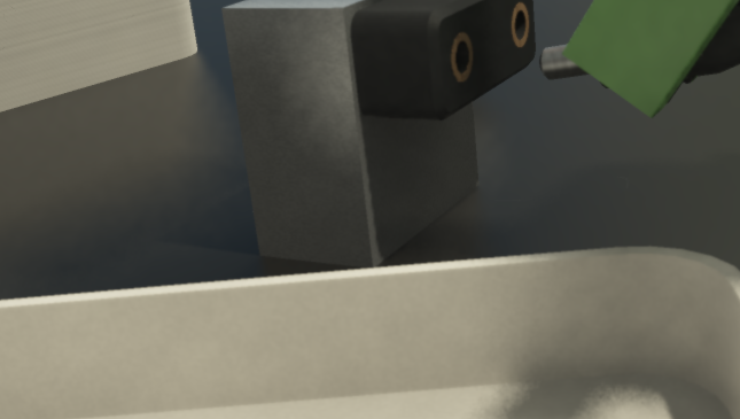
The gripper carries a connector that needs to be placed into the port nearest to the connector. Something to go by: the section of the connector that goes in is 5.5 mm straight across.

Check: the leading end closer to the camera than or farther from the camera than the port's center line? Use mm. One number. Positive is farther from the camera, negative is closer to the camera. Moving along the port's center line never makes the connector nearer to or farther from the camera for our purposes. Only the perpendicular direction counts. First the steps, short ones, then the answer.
Leading end at x=544, y=64, port at x=462, y=57
Gap along the axis ≈ 15.4 mm
Pushed straight in, it lands at x=462, y=62
Its miss has a component of 0.8 px farther from the camera
Scale that way ≈ 2.42 px/mm
Offset = 0.8 / 2.42 = 0.3 mm
Answer: 0.3
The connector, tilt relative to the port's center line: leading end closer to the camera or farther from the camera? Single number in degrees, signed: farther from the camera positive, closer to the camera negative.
3
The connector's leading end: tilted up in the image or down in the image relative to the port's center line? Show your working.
Leading end at x=544, y=64
30 mm back along its center line: x=717, y=37
If it were straight, that would be at x=721, y=68
The difference has a component of 29.9 px up in the image
At about 6.44 px/mm, that's 29.9 / 6.44 = 4.6 mm
Its rear end leans asin(4.6 / 30) = 9° that way, so its leading end points down in the image
Answer: Down
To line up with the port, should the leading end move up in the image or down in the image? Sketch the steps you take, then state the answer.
Leading end at x=544, y=64, port at x=462, y=57
Gap along the axis ≈ 15.4 mm
Pushed straight in, it lands at x=462, y=62
Its miss has a component of 5.7 px down in the image
Scale that way ≈ 5.74 px/mm
Offset = 5.7 / 5.74 = 1.0 mm
Answer: Up
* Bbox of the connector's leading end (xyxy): [539, 53, 548, 75]
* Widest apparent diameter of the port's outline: 33 px
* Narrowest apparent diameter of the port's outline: 14 px
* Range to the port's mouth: 20.5 cm
